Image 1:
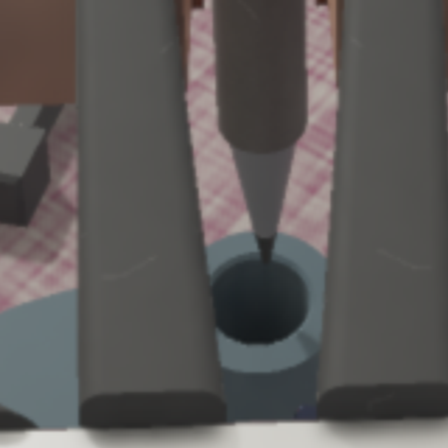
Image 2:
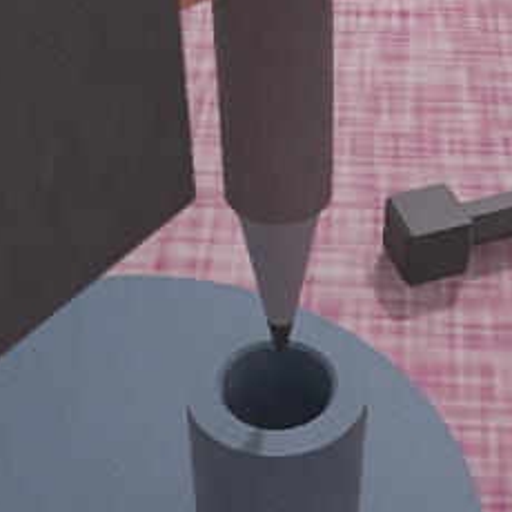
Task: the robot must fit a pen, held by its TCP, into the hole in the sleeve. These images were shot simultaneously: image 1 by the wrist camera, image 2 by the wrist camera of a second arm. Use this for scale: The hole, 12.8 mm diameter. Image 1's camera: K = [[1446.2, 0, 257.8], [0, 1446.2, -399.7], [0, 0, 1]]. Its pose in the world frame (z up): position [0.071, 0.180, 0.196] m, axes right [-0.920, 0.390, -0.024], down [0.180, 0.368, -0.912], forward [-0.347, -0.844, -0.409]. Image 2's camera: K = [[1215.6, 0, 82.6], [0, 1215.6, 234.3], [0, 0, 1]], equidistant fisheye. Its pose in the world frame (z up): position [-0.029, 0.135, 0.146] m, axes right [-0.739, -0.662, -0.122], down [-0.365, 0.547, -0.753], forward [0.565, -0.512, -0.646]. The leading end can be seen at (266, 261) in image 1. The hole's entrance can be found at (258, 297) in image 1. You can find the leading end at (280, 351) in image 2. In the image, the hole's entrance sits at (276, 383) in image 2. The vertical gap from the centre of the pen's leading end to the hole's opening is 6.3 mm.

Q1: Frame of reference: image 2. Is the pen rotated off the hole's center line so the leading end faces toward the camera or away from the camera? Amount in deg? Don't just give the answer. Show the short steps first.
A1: Leading end at (280, 351)
30 mm back along its center line: (276, 126)
If it were straight, that would be at (276, 126)
The difference has a component of 0.0 px toward the camera
At about 6.4 px/mm, that's 0.0 / 6.4 = 0.0 mm
Its upper end leans asin(0.0 / 30) = 0° that way
So: 0°
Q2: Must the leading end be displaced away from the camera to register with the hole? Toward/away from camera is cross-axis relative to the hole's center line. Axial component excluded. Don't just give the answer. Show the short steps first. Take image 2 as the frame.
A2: Image 2: leading end at (280, 351), hole at (276, 383)
Image 1: leading end at (266, 261), hole at (258, 297)
Let g be the gap along the axis, d the offset away from image 2's camera, and s the offset to the right in image 2
s ≈ 0.5 mm
In image 2 it looks 3.5 mm out along the axis: 0.67 g + 0.74 d = 3.5
In image 1 it looks 1.1 mm across the axis (right is positive): -0.84 d + 0.54 s = 1.1
Solving: g = 6.3 mm, d = -1.0 mm
So: yes
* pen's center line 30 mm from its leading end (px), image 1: (261, 69)
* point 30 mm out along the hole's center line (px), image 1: (252, 111)
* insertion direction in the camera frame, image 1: [0.02, 0.91, 0.41]
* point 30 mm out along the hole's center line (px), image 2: (272, 173)
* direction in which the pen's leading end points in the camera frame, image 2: [0.12, 0.75, 0.65]
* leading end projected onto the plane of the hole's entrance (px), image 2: (281, 390)
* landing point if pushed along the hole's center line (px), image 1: (267, 298)
